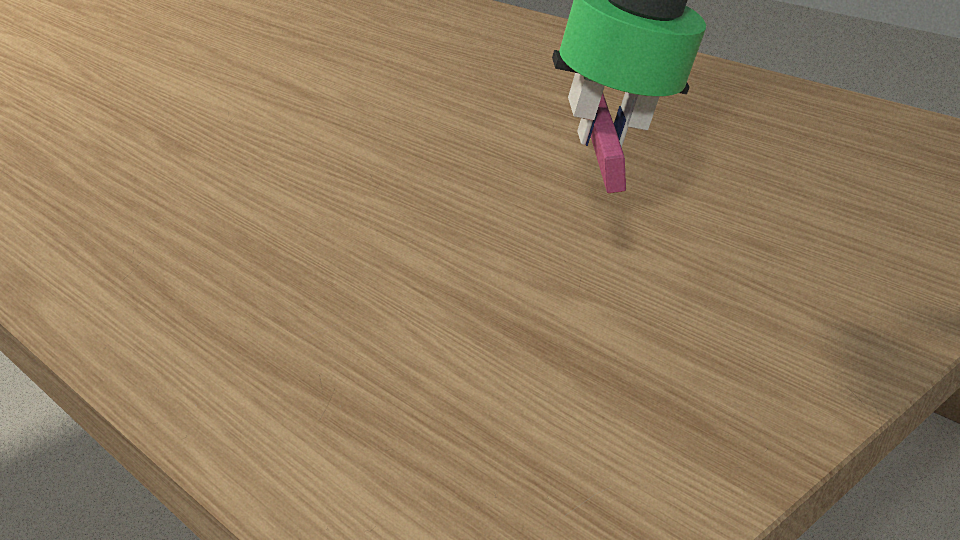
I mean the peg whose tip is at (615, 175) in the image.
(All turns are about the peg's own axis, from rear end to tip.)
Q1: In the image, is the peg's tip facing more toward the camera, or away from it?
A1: Toward
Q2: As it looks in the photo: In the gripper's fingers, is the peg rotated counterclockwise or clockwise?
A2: Counterclockwise
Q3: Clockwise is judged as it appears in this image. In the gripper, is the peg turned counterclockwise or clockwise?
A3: Counterclockwise
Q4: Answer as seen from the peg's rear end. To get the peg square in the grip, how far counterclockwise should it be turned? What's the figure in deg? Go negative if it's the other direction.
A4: 20
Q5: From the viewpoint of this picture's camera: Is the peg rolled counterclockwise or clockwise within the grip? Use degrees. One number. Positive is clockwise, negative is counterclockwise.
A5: -20
